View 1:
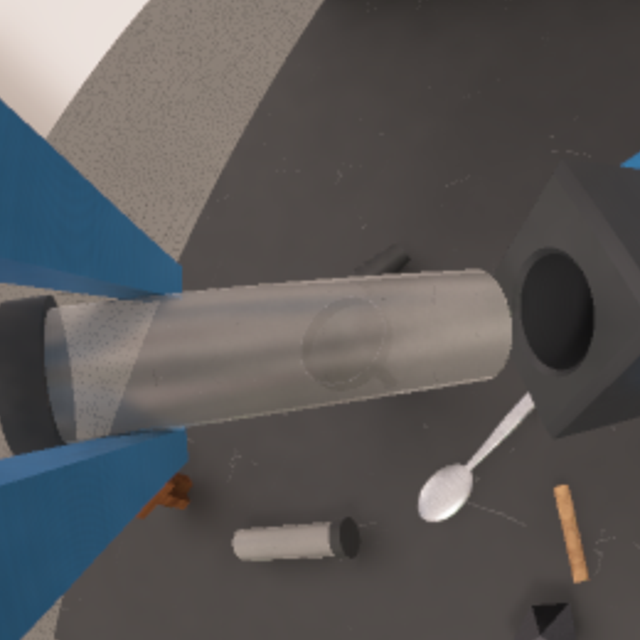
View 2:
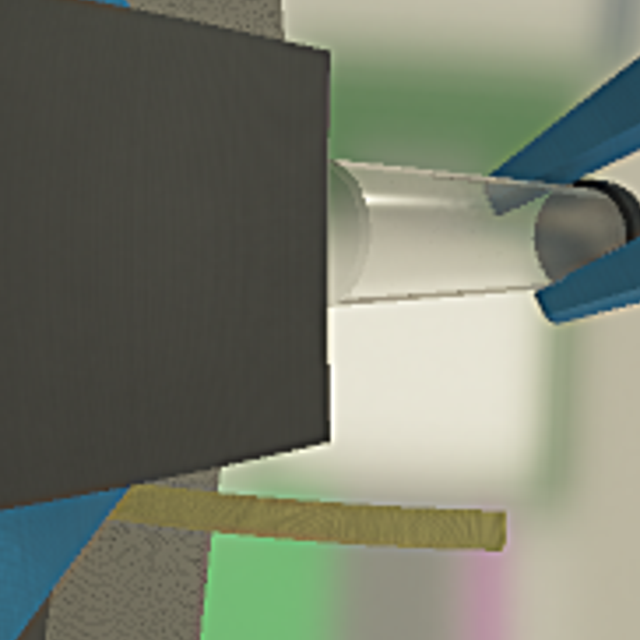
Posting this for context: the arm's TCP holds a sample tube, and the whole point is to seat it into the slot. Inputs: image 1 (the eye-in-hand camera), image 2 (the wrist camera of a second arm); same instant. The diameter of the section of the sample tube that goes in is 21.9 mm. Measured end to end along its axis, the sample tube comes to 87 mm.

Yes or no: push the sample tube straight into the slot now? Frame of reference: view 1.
Yes. It's lined up and straight, so guide it straight in.
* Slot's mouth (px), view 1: (549, 312)
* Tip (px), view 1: (483, 324)
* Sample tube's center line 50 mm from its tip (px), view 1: (227, 354)
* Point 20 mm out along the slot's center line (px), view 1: (470, 320)
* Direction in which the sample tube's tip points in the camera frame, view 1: [0.88, -0.12, 0.45]
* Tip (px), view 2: (313, 233)
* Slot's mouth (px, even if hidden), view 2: (221, 238)
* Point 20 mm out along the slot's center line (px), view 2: (330, 239)
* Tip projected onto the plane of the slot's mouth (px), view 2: (218, 231)
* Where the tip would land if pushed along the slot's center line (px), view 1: (550, 317)
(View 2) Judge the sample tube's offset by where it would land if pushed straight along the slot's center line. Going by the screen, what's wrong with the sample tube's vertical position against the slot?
It's high
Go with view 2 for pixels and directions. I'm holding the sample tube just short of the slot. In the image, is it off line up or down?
up
